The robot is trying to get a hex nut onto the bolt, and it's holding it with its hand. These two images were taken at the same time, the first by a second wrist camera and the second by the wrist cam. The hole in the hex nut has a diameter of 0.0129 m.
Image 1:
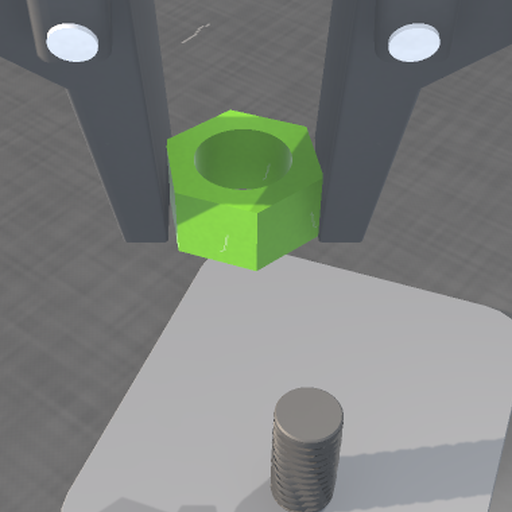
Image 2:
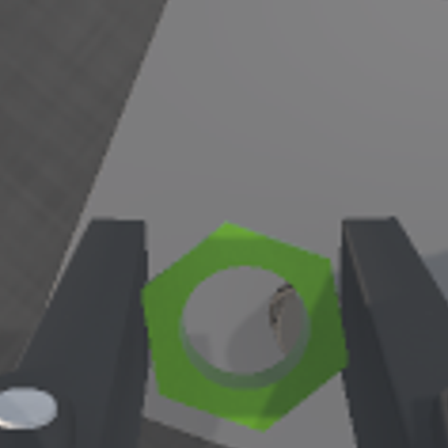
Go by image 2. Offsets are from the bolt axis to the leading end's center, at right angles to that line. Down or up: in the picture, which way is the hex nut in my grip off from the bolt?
up

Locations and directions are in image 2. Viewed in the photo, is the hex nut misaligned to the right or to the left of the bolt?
Left
